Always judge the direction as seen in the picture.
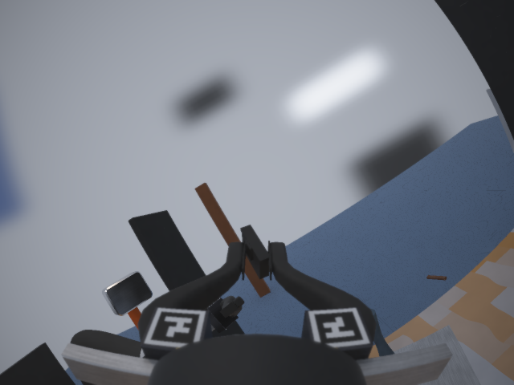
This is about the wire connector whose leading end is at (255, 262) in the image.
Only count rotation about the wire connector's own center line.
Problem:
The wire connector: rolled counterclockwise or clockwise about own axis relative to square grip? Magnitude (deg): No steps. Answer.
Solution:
Counterclockwise, 26°
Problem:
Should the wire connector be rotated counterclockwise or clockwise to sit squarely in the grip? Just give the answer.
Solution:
Clockwise
